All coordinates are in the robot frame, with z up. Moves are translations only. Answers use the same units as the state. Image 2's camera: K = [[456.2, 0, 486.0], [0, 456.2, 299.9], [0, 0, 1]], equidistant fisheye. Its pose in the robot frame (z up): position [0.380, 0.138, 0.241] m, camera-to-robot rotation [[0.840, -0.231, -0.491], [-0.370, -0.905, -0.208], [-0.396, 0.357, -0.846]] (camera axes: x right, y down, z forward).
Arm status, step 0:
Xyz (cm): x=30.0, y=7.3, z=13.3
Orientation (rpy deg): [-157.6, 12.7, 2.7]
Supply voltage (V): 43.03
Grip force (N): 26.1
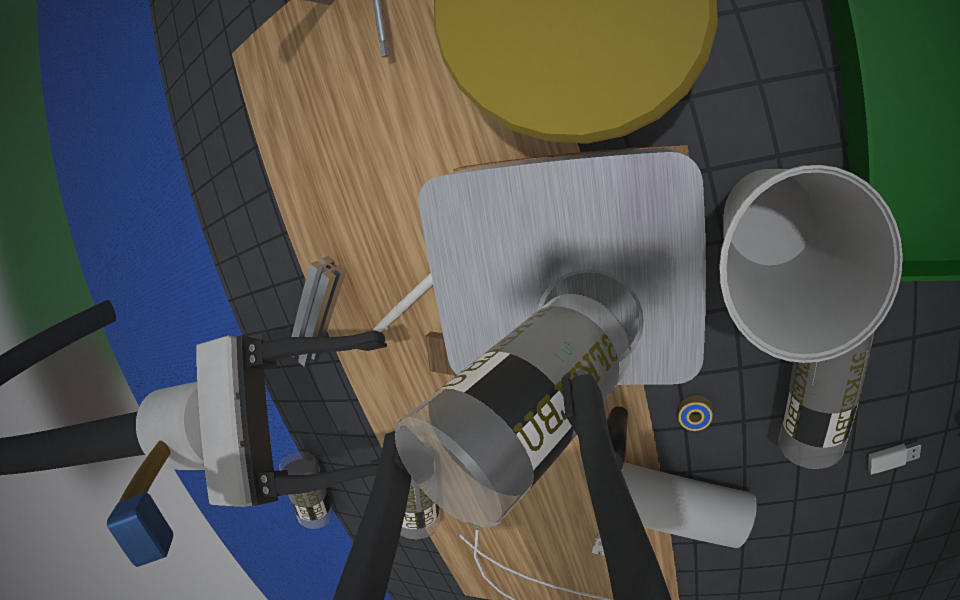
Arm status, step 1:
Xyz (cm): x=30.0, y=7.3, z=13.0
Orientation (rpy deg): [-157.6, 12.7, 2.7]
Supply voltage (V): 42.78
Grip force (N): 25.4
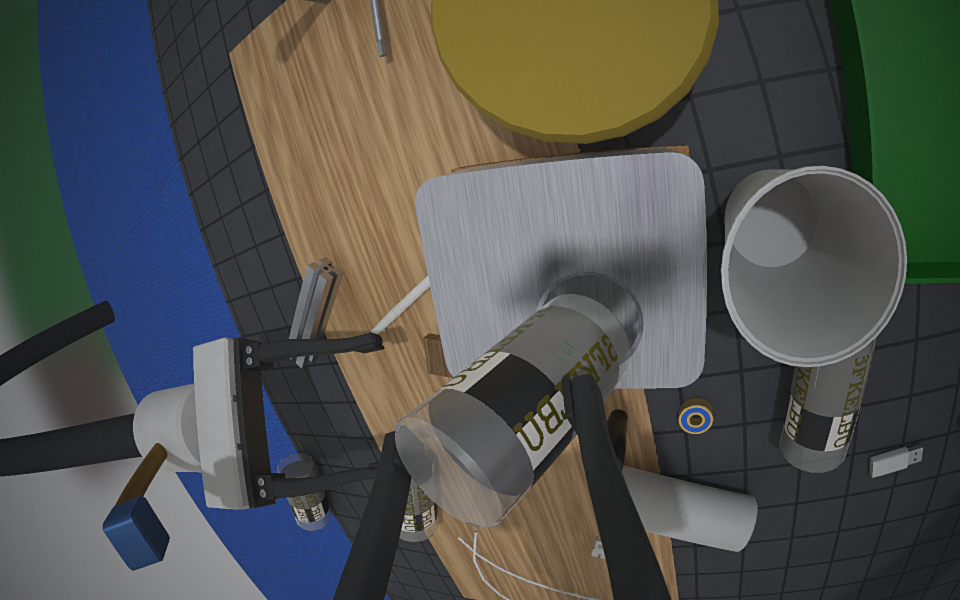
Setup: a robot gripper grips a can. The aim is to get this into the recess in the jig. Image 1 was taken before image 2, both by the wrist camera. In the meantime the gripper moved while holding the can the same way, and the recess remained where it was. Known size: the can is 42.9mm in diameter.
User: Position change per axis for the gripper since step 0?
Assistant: x=0.0, y=0.0, z=-0.3

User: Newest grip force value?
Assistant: 25.4 N
